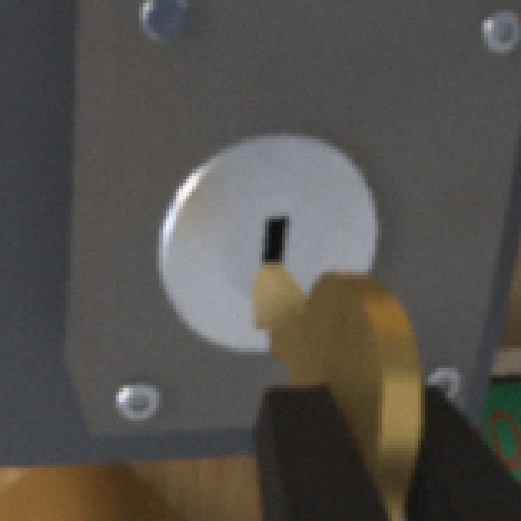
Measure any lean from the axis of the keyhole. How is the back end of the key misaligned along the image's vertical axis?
Tilted up
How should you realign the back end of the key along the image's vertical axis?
Tilt it down
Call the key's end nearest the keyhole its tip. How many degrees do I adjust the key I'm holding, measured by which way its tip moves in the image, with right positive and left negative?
-5.6°
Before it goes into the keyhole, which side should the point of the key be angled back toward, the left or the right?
It should be angled back toward the left.
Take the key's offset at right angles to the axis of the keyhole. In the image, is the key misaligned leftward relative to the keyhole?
Yes
